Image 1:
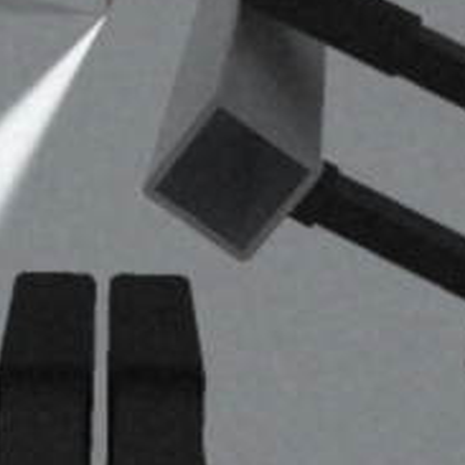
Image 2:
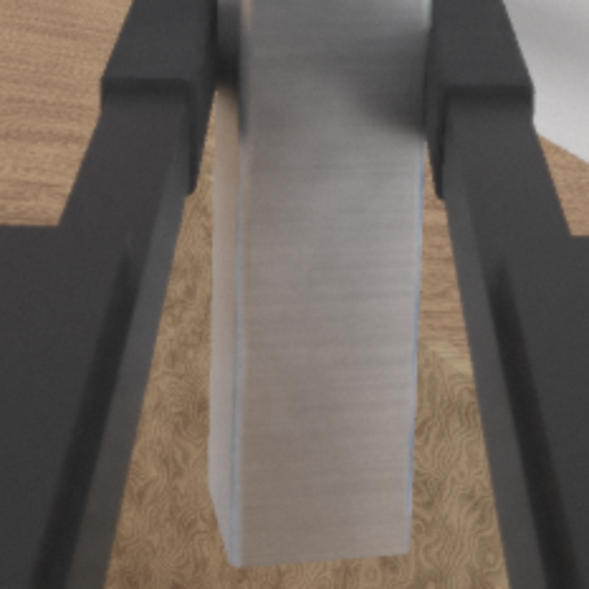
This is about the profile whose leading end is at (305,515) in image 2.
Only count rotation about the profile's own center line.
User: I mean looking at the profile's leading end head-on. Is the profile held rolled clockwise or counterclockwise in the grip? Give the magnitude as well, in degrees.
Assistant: 12° clockwise

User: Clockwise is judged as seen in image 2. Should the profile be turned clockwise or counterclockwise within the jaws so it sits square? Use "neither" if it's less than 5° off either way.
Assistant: clockwise
